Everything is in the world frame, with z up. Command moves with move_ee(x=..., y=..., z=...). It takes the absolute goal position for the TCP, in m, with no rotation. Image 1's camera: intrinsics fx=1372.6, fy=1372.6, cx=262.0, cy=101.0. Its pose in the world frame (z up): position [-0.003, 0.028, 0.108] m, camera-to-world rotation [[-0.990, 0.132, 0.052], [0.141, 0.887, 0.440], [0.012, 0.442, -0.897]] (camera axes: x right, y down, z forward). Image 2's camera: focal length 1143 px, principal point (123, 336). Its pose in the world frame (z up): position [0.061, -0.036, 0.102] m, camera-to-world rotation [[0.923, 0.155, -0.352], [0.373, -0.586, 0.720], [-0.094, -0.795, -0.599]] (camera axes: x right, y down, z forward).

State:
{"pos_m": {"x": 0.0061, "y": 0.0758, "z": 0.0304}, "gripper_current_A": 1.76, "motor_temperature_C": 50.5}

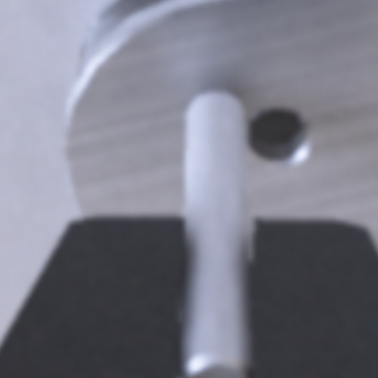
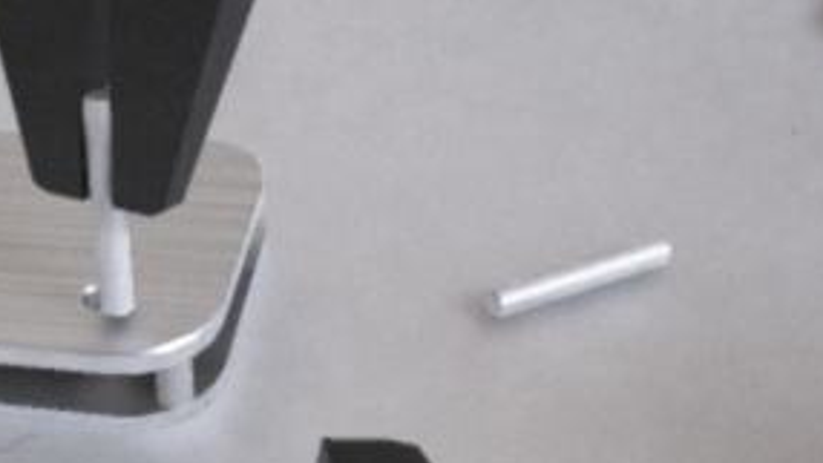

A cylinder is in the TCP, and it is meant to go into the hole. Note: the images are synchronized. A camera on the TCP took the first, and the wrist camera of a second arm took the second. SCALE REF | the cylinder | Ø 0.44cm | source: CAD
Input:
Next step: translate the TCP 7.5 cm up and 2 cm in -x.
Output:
move_ee(x=-0.0139, y=0.0758, z=0.1054)

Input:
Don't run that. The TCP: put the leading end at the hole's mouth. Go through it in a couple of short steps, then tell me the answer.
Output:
Now at {"x": 0.0061, "y": 0.0758, "z": 0.0304}
Move by {"x": -0.0042, "y": 0.0032, "z": -0.0008}
x: 0.0061 - 0.0042 = 0.0019
y: 0.0758 + 0.0032 = 0.0790
z: 0.0304 - 0.0008 = 0.0296
Answer: move_ee(x=0.0019, y=0.0790, z=0.0296)

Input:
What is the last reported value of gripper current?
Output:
1.76 A
